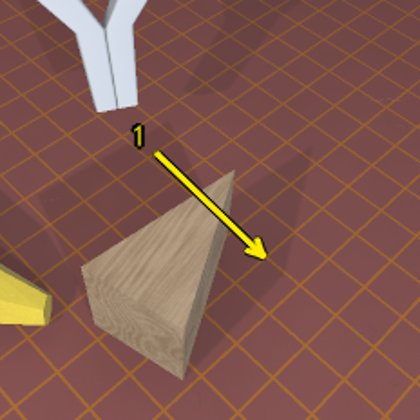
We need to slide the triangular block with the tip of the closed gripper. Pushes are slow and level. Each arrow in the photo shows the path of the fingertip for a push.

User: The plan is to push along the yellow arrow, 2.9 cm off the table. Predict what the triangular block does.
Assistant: It slides, and turns clockwise by about 55° (seen from above).
